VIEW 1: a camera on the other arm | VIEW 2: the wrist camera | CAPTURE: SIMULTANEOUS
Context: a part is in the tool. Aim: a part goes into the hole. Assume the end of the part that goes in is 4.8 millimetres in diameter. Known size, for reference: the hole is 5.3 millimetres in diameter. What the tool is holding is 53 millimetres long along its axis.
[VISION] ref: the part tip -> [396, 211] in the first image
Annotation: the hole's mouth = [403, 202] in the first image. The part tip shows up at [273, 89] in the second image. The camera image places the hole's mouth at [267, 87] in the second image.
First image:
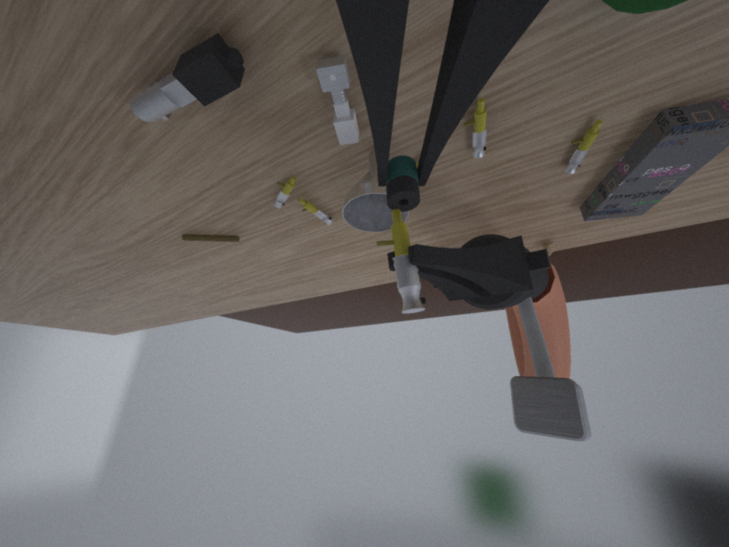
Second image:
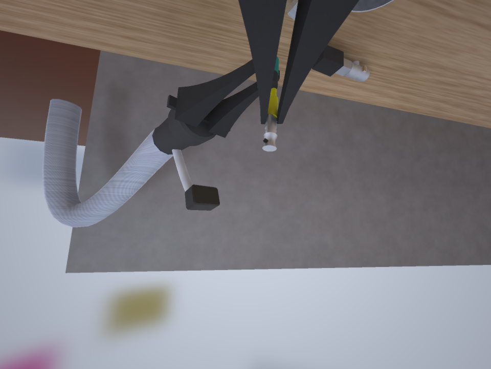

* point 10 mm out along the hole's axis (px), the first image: [404, 218]
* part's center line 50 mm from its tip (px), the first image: [412, 304]
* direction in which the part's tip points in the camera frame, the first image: [-0.11, -0.94, 0.32]
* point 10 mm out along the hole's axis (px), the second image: [266, 98]
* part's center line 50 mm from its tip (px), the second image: [269, 144]
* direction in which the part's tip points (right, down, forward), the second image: [0.10, -0.97, 0.24]
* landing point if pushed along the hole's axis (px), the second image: [273, 87]
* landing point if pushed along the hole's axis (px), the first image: [395, 207]
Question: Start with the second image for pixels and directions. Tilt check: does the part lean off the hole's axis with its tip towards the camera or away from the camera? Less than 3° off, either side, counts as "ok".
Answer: away
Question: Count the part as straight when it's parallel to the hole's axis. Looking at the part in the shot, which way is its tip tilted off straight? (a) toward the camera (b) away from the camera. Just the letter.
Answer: b
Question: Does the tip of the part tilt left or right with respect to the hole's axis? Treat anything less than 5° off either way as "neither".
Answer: neither
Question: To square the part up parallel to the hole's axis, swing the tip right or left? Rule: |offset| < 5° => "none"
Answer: none
